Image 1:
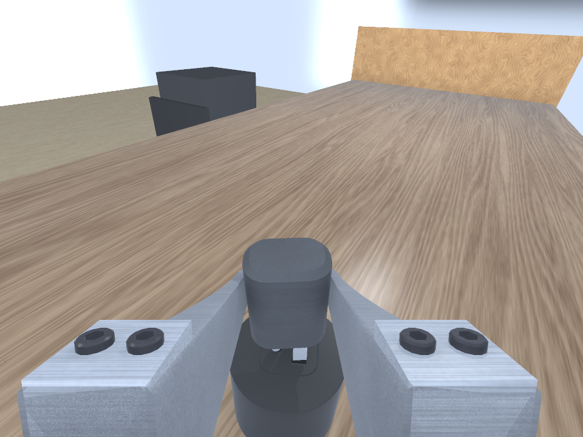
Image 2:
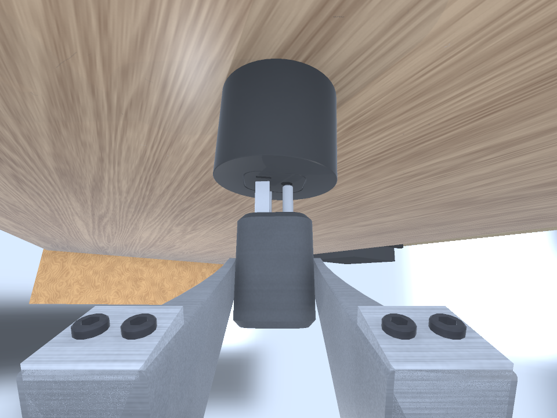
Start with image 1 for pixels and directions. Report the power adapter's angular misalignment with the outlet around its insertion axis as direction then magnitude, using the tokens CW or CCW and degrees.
CCW 7
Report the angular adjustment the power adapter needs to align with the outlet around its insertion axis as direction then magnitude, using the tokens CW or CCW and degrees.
CW 7
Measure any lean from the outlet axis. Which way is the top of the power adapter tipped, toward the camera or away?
toward
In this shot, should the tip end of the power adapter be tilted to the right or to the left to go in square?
It should be tilted to the left.
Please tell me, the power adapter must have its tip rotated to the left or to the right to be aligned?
To the left.
